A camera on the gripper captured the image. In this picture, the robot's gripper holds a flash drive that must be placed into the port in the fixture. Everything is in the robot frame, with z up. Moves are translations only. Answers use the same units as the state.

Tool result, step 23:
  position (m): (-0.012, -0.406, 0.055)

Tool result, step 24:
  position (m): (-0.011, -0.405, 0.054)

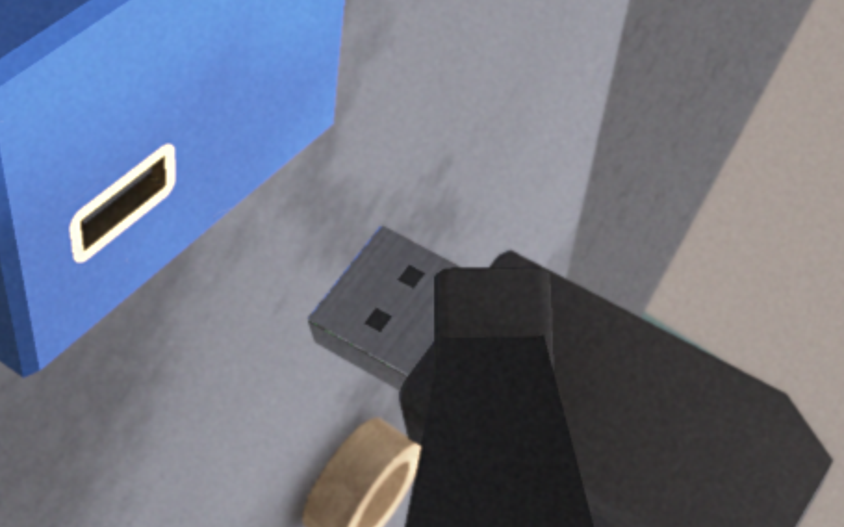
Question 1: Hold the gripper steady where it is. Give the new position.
(-0.011, -0.405, 0.054)
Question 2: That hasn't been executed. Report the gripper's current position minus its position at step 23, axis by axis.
(0.001, 0.001, -0.001)
